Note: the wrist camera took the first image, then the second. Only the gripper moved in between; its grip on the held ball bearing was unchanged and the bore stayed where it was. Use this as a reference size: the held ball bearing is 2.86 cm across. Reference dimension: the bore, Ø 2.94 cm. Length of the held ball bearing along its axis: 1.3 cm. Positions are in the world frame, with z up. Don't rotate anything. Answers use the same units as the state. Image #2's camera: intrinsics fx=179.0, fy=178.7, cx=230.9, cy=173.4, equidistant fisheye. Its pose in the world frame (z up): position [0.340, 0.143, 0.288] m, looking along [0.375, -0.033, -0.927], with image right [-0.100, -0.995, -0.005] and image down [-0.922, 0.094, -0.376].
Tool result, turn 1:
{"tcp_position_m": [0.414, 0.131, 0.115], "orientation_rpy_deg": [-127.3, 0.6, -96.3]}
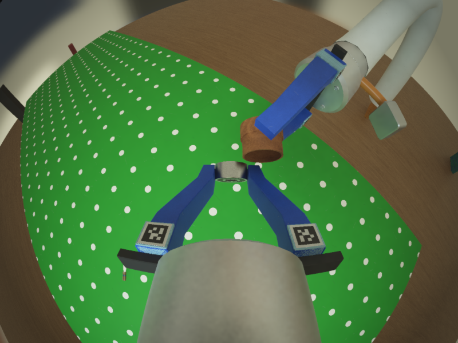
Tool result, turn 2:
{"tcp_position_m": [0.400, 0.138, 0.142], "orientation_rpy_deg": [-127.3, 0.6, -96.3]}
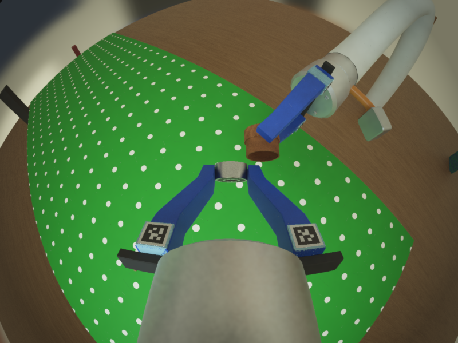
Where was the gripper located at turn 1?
[0.414, 0.131, 0.115]

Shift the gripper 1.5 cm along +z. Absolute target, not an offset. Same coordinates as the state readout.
[0.400, 0.138, 0.157]
